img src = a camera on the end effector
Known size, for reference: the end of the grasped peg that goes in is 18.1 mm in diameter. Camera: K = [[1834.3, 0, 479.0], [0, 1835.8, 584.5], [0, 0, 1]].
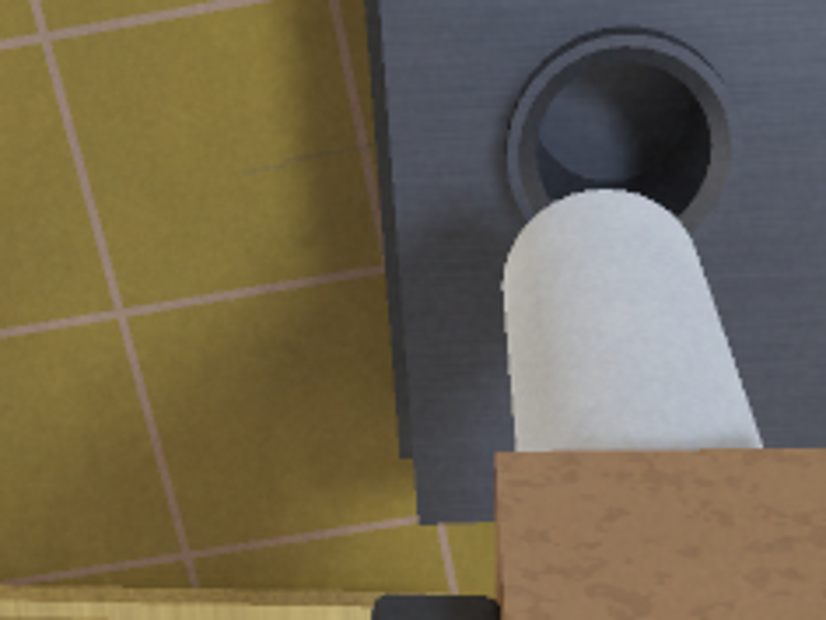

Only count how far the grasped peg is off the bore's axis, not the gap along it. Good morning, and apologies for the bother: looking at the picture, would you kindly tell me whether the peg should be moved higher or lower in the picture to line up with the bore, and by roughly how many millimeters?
Higher, by 3.7 mm
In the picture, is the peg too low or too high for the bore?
It's too low in the picture.
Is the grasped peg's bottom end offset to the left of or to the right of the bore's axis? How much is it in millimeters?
Left, 4.2 mm
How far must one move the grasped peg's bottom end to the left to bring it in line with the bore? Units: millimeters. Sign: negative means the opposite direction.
-4.2
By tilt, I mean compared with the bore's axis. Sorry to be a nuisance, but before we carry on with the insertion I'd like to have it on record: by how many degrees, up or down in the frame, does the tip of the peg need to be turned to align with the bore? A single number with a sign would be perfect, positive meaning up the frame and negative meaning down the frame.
-4°
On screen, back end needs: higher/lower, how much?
Higher, 4°
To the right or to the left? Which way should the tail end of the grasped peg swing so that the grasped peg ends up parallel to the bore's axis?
Left
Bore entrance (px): (624, 155)
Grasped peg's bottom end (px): (601, 285)
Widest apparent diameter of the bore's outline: 180 px
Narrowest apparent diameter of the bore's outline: 172 px
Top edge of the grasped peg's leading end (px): (605, 189)
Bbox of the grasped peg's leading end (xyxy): [503, 190, 699, 375]
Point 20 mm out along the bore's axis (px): (638, 205)
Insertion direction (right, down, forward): [0.01, -0.45, 0.89]
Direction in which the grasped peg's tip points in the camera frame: [-0.02, -0.51, 0.86]
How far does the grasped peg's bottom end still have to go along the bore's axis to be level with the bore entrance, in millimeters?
Hard to tell from nearly end-on: about 29 to 50 mm. A side view would settle it.
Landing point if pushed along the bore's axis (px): (585, 189)
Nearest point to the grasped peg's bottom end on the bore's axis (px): (648, 245)
